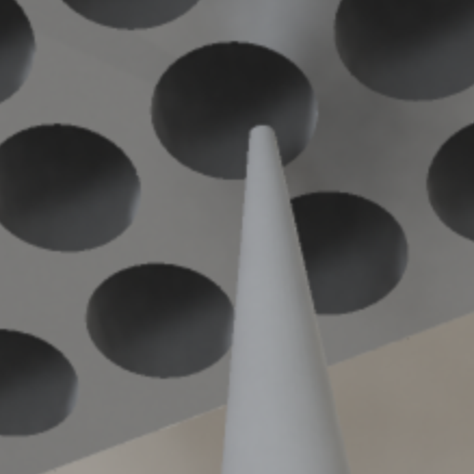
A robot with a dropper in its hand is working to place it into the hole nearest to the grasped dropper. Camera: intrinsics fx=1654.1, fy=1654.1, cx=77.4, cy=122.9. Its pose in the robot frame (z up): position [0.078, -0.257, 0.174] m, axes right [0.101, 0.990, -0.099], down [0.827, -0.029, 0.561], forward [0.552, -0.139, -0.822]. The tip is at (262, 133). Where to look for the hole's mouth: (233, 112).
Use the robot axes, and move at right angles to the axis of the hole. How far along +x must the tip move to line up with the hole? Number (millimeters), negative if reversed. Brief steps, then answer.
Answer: Move right ≈ -2.7 mm, along [0.07, 1.00, 0.00]
Move farther from the camera ≈ -1.4 mm, along [1.00, -0.07, 0.00]
x: -2.7 × 0.07 + -1.4 × 1.0 = -1.6 mm
=> -1.6

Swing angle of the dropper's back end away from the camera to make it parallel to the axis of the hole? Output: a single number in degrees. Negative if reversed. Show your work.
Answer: If it were straight, the dropper would be seen about 34° from end-on
It's seen about 48° from end-on
Its back end leans 48 - 34 = 14° farther from the camera, so its tip points closer to the camera
=> -14

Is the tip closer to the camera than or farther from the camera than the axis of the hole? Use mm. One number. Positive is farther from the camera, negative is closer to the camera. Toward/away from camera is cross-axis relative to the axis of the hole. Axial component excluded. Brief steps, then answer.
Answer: Tip at (262, 133), hole at (233, 112)
Gap along the axis ≈ 1.3 mm
Pushed straight in, it lands at (262, 125)
Its miss has a component of 12.4 px farther from the camera
Scale that way ≈ 8.98 px/mm
Offset = 12.4 / 8.98 = 1.4 mm
=> 1.4

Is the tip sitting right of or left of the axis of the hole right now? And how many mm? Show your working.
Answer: Tip at (262, 133), hole at (233, 112)
Gap along the axis ≈ 1.3 mm
Pushed straight in, it lands at (262, 125)
Its miss has a component of 28.9 px right
Scale that way ≈ 10.88 px/mm
Offset = 28.9 / 10.88 = 2.7 mm
=> 2.7 mm right

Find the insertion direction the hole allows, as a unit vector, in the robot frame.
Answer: [0.00, 0.00, -1.00]

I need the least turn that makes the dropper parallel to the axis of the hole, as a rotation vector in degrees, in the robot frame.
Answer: [3, -14, 0]

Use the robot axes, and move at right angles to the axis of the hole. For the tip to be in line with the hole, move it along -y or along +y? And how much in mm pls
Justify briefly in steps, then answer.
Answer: Move right ≈ -2.7 mm, along [0.07, 1.00, 0.00]
Move farther from the camera ≈ -1.4 mm, along [1.00, -0.07, 0.00]
y: -2.7 × 1.0 + -1.4 × -0.07 = -2.6 mm
=> 2.6 mm -y

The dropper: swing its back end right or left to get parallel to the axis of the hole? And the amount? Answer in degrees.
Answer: 4° left

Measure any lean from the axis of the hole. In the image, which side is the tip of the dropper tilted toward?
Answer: Left
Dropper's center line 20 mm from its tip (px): (274, 311)
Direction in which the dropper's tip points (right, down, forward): [0.02, -0.74, 0.67]
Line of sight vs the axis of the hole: 34°
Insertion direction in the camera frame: [0.10, -0.56, 0.82]
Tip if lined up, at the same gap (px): (233, 120)
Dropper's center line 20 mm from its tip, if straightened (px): (260, 271)
